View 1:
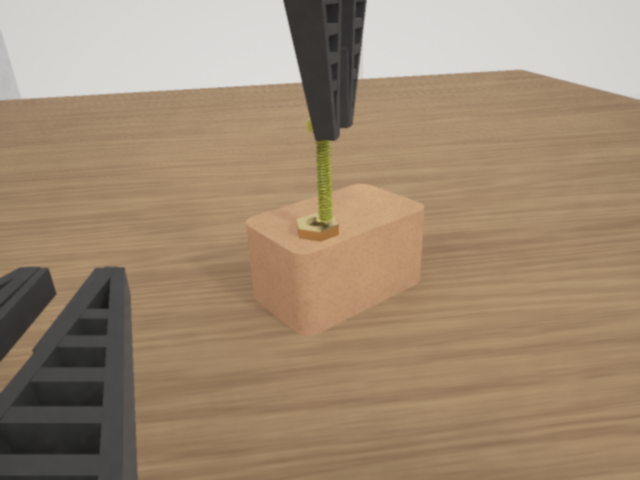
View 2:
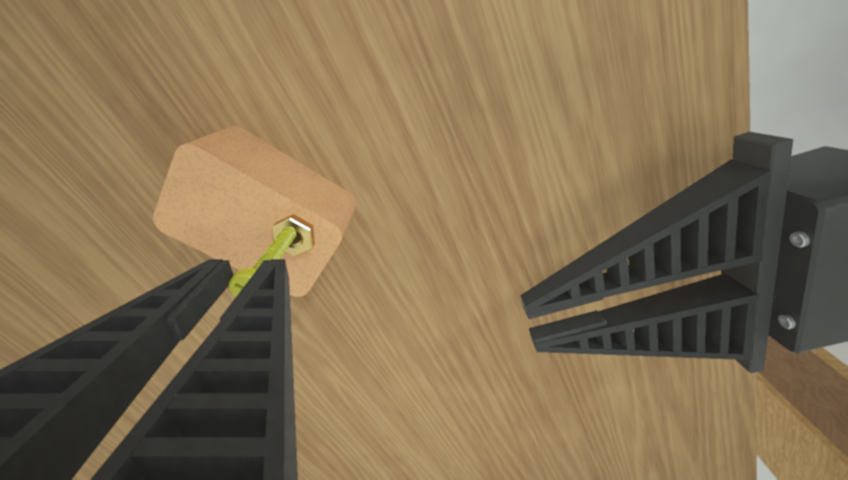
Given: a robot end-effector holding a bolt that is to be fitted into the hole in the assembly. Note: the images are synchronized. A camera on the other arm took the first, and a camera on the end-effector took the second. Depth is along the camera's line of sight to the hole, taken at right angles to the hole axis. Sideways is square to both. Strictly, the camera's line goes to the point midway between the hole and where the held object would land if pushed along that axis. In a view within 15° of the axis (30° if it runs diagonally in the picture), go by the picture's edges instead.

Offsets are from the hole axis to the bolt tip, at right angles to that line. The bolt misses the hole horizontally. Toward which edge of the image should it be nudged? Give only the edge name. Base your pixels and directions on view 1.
left
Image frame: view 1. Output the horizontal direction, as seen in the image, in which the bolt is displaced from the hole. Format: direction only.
right
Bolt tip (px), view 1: (325, 219)
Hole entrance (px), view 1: (317, 221)
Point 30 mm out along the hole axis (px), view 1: (314, 149)
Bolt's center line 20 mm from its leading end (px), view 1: (323, 171)
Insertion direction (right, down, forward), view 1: [0.04, 0.90, 0.44]
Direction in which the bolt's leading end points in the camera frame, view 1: [0.04, 0.89, 0.45]
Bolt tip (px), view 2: (289, 232)
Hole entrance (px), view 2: (291, 238)
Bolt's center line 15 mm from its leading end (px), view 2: (276, 250)
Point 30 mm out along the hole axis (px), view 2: (263, 278)
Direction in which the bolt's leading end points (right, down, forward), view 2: [-0.01, -0.47, 0.88]
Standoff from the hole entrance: 1.4 mm
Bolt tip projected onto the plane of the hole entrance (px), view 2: (290, 230)
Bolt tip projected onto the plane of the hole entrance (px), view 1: (325, 222)
